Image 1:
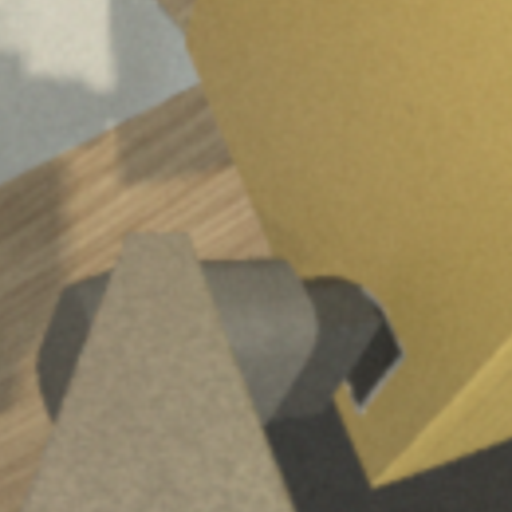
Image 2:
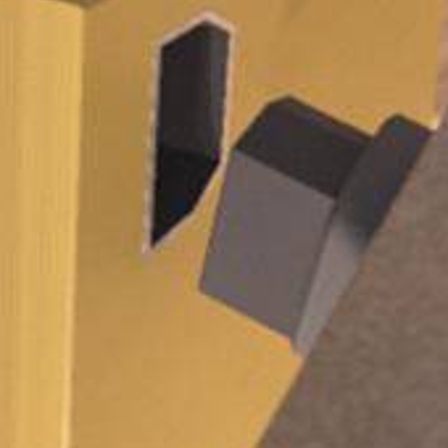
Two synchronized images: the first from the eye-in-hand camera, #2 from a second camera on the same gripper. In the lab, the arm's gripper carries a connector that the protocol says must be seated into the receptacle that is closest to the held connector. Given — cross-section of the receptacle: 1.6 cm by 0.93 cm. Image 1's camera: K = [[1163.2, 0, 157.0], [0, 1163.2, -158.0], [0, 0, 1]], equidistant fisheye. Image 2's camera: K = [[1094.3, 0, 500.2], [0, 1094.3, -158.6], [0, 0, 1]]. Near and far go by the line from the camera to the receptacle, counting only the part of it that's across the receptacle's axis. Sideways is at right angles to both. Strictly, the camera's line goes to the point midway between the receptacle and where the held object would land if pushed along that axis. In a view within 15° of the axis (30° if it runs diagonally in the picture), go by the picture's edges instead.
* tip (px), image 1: (336, 338)
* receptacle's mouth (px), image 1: (363, 347)
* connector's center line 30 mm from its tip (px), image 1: (75, 356)
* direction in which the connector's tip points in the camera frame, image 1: [0.90, 0.14, 0.42]
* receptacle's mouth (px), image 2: (192, 122)
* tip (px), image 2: (243, 180)
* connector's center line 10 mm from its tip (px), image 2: (362, 240)
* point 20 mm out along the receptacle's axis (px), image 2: (439, 194)
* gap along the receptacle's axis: 4 mm
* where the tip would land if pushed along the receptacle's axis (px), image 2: (193, 165)
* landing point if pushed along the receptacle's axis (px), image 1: (371, 328)

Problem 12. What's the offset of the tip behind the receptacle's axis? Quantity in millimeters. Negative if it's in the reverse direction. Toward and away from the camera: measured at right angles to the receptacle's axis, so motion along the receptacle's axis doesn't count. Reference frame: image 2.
3

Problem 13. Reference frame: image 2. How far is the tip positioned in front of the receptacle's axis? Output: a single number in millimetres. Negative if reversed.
-3

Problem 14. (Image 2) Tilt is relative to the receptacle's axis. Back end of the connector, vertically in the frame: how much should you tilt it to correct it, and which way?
9°, up

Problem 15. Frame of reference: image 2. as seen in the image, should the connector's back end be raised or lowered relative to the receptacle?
it should be raised.

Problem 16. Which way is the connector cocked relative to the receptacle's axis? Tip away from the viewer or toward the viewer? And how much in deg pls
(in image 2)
toward, 12 degrees

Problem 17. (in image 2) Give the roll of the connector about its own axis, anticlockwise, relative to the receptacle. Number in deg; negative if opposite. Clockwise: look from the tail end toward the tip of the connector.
13

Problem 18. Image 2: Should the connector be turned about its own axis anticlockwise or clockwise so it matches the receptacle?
clockwise
